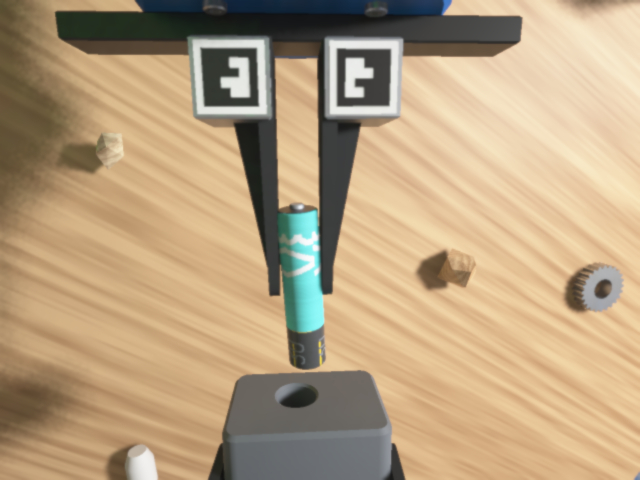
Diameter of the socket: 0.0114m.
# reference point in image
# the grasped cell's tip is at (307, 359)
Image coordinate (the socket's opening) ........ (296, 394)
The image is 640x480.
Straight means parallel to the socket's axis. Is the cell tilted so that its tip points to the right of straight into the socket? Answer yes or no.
yes

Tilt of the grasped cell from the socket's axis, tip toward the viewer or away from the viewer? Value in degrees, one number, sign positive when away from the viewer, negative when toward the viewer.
6

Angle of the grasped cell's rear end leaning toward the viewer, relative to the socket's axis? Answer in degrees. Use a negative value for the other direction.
6

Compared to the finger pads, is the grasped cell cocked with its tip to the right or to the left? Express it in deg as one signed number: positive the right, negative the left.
3
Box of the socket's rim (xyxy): [277, 384, 316, 406]
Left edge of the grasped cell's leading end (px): (290, 361)
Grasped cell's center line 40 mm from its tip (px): (297, 224)
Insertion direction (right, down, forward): [0.01, 0.98, 0.20]
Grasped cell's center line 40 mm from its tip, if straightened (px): (305, 220)
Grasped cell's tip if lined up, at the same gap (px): (296, 359)
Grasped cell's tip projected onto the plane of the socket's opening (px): (308, 395)
